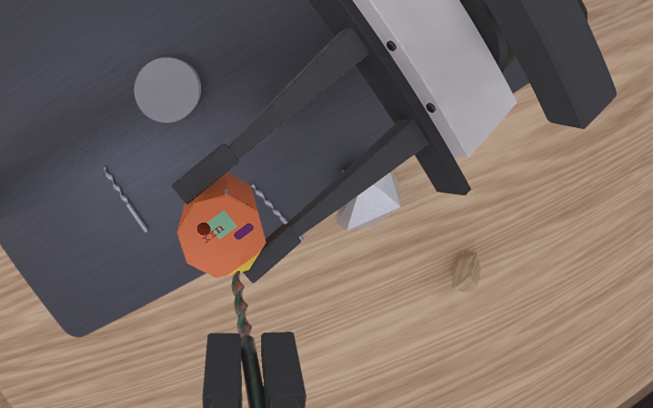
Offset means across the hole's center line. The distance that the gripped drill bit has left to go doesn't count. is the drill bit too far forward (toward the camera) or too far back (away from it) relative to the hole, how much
too far back, 16 mm

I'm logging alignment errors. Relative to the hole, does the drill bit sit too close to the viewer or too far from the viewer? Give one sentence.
It sits too far from the viewer.

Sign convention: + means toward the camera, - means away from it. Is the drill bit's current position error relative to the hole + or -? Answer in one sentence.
The error is -.

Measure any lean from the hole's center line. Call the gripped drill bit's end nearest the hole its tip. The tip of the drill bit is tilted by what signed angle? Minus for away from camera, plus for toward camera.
+7°

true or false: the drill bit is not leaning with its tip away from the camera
true

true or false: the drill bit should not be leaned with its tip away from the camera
false

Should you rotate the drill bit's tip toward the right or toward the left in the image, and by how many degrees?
Toward the right, 3°

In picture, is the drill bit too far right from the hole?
Yes

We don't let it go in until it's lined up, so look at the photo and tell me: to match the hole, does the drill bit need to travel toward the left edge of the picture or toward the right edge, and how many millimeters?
Toward the left edge, 13 mm

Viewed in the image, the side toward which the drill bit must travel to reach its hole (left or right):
Left
